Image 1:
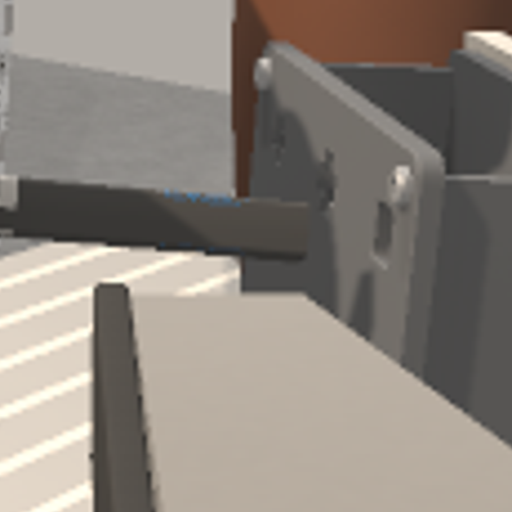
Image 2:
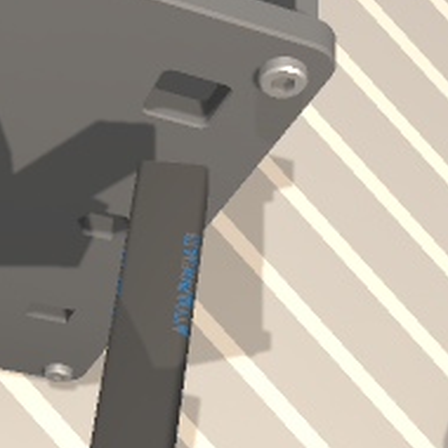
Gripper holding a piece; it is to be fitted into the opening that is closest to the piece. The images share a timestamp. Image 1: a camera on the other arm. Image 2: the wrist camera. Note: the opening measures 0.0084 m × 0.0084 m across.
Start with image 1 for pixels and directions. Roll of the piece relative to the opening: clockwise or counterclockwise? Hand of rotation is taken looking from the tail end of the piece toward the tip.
counterclockwise
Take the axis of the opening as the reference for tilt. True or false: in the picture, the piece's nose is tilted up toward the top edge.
False
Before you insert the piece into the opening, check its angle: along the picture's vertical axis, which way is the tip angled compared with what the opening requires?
Down
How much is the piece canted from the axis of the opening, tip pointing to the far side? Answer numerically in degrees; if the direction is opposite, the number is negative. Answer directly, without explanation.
-5
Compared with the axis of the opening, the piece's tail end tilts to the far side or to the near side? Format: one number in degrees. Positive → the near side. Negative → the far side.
-5
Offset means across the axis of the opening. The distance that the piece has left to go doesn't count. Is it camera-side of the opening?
No.
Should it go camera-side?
Yes.
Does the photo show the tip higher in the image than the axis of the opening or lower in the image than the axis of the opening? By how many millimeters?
0 mm
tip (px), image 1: (303, 233)
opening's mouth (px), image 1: (382, 234)
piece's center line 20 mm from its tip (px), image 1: (168, 221)
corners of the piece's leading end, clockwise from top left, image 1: (300, 210), (310, 202), (307, 257), (296, 263)
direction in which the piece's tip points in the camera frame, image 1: [0.99, 0.09, 0.05]
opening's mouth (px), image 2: (186, 100)
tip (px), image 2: (173, 184)
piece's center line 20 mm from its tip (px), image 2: (150, 336)
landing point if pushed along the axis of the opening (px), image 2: (178, 100)
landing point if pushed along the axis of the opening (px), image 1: (380, 235)
